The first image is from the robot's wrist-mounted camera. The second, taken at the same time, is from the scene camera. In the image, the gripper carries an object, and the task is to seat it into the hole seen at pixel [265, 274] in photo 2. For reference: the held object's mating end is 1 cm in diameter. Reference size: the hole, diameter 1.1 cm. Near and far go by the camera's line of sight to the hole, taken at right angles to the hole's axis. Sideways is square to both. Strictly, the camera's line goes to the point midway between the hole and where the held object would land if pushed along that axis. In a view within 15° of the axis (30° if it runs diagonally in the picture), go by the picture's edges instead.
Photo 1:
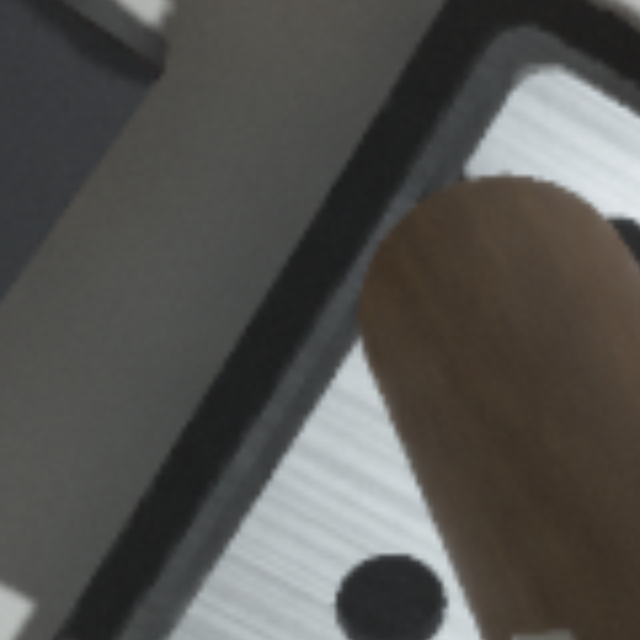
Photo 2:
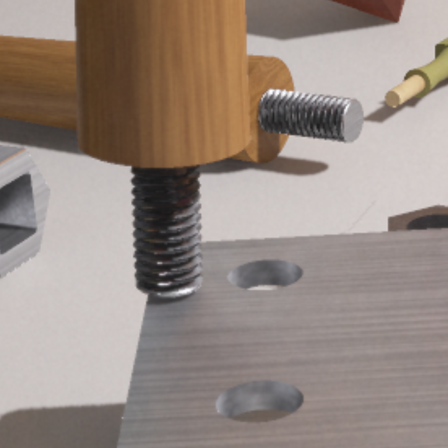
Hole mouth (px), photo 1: (608, 271)
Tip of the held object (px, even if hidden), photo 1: (462, 239)
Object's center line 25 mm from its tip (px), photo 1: (505, 323)
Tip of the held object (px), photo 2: (168, 284)
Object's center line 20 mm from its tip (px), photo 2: (164, 152)
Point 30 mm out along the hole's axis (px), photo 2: (251, 78)
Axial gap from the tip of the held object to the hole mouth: 1.0 mm
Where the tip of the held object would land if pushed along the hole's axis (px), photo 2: (169, 291)
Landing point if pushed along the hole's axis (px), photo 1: (461, 236)
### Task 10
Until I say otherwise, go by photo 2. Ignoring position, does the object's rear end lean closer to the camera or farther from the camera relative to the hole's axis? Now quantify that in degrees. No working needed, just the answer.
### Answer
1 degree farther
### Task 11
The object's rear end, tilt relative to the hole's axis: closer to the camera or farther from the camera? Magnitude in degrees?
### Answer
1 degree farther
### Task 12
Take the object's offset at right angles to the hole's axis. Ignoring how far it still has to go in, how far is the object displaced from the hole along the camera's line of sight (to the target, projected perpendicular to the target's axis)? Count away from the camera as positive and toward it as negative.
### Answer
-3.0 mm
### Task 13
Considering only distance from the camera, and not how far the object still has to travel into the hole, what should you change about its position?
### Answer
Move it farther from the camera
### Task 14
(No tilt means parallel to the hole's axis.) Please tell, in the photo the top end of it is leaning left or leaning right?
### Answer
right
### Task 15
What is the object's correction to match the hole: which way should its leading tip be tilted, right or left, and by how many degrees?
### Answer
Right, 3 degrees
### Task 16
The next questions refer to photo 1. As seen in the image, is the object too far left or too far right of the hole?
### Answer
Too far left
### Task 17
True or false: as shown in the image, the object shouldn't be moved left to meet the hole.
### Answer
True
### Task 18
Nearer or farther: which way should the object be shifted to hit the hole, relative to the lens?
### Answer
Farther
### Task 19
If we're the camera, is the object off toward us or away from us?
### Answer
toward us
